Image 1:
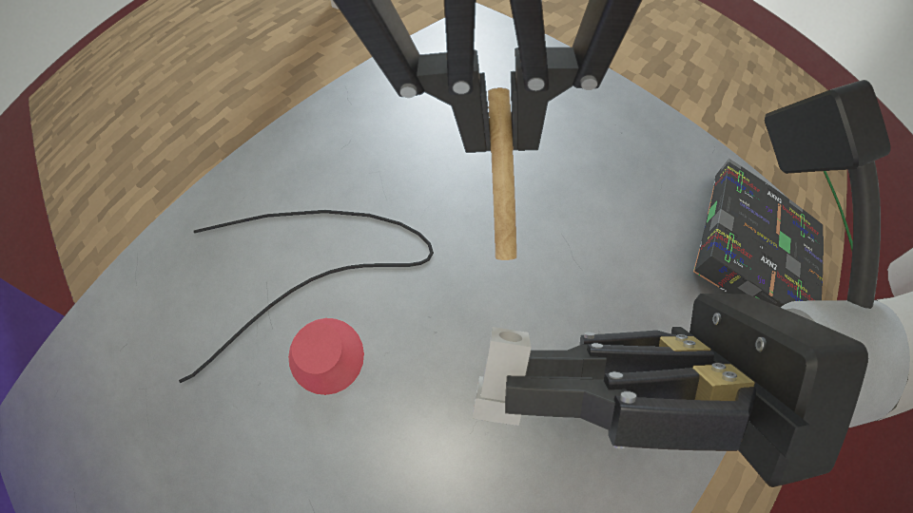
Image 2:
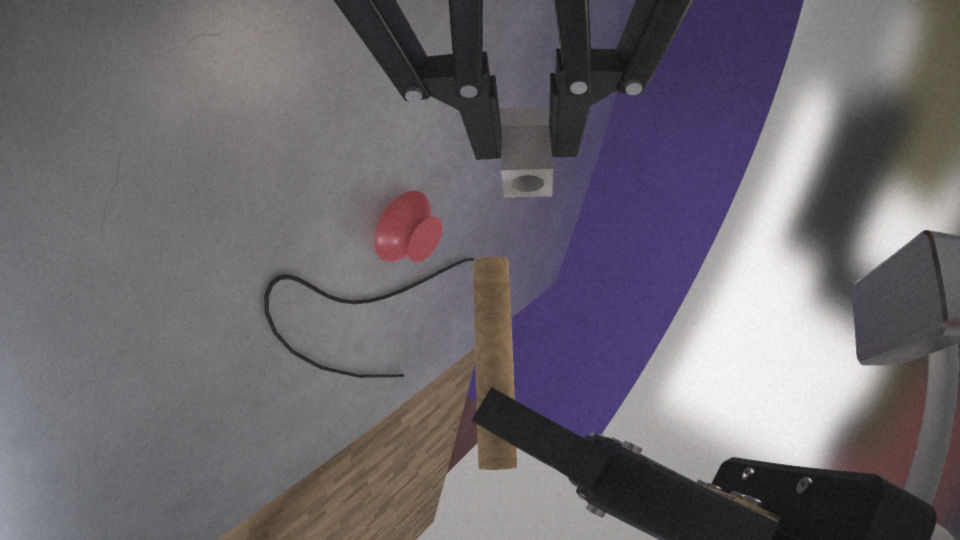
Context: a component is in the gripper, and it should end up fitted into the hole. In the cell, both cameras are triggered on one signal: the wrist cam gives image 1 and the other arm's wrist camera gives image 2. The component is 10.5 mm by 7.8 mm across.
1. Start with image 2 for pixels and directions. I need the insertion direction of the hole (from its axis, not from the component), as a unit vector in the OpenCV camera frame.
[0.04, -0.87, 0.48]

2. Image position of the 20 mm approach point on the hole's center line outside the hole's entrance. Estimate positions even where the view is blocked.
(529, 235)

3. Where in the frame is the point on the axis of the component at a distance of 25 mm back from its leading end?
(493, 345)

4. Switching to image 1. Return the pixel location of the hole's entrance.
(510, 336)

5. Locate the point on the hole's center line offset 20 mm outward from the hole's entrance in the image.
(520, 279)

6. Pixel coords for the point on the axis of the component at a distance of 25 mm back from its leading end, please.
(503, 187)

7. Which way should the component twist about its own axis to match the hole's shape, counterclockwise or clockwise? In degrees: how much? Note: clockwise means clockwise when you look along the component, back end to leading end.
0 degrees

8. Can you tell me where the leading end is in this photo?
(506, 257)

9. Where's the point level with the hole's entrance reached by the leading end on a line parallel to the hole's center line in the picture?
(494, 324)

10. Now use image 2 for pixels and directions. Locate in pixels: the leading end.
(490, 261)

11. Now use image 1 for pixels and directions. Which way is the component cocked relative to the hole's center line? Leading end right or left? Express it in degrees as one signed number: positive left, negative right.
-10

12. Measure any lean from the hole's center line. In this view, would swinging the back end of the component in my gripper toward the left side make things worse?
Yes

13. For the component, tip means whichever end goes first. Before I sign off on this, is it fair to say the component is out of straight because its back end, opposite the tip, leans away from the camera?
No

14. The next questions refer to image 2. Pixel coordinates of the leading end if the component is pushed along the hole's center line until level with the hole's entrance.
(492, 196)

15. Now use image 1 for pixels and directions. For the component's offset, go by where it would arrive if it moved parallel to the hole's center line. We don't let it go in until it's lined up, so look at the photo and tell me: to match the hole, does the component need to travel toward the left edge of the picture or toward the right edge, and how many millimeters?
Toward the right edge, 6.3 mm

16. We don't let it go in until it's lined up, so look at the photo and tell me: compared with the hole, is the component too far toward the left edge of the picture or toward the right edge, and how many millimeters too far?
Toward the left edge, 6.3 mm

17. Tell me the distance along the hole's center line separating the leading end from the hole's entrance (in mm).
25.0

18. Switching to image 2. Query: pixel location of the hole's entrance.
(527, 183)

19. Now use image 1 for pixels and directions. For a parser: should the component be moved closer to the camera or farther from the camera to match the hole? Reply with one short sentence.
It should be moved closer to the camera.

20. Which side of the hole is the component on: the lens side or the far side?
the far side
